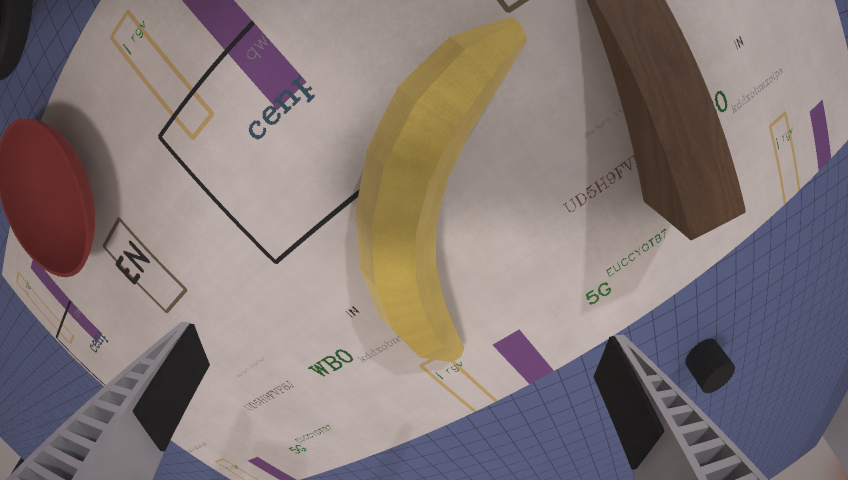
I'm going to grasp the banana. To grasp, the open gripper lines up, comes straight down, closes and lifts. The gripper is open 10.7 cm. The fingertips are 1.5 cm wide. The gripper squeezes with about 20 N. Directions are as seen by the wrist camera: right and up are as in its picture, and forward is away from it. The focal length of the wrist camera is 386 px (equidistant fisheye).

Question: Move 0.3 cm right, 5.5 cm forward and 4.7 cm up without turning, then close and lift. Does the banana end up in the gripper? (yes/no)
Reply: no

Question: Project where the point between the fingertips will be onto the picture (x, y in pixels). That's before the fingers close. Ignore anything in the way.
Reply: (415, 194)

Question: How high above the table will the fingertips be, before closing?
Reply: 3.0 cm

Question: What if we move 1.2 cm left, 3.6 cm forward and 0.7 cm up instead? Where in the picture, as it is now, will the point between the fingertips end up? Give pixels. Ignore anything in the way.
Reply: (368, 307)

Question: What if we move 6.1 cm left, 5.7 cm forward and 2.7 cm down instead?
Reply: (265, 373)

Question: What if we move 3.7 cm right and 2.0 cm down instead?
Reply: (540, 427)

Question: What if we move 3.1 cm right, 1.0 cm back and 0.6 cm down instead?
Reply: (528, 394)
